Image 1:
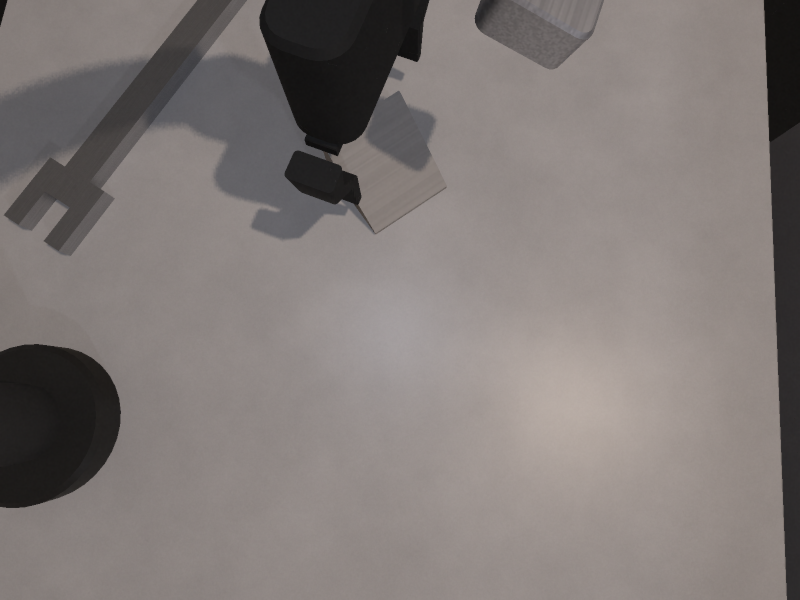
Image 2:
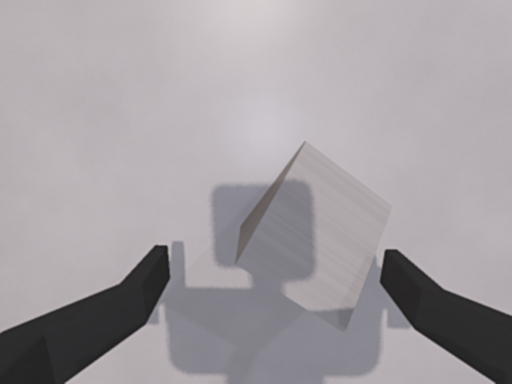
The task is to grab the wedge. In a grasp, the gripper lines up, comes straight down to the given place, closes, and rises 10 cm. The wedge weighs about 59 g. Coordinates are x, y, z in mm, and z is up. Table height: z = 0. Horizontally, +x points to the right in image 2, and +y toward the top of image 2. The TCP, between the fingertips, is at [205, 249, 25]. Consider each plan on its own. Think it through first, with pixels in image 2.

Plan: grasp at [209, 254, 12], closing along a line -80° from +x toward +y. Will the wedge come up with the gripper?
Open fingertips: [264, 144] and [294, 320]
Their height above the table: 12 mm
Way in: clear.
The fingers overlap it by 27 mm from their tips.
They meet a corner or a slope.
That's too steep for friction to hold.
Answer: No

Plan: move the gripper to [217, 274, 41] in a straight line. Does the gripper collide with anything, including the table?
Path of the gripper's tip: [275, 264] to [310, 226]
Height above the table: 25 mm to 41 mm
Nothing is in the way.
Answer: No

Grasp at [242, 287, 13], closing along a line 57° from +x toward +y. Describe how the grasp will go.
Open fingertips: [295, 254] and [428, 81]
Their height above the table: 13 mm
Way in: a finger hits the wedge at [279, 287].
Answer: A finger hits the wedge on the way in.

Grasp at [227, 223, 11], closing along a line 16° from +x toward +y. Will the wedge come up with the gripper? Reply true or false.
Open fingertips: [227, 315] and [405, 271]
Their height above the table: 11 mm
Way in: clear.
The fingers overlap it by 28 mm from their tips.
They meet a corner or a slope.
That's too steep for friction to hold.
Answer: false

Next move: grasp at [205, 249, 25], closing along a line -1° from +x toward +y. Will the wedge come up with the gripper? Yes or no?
Open fingertips: [169, 262] and [381, 266]
Their height above the table: 25 mm
Way in: clear.
The fingers overlap it by 13 mm from their tips.
They meet a corner or a slope.
That's too steep for friction to hold.
Answer: No
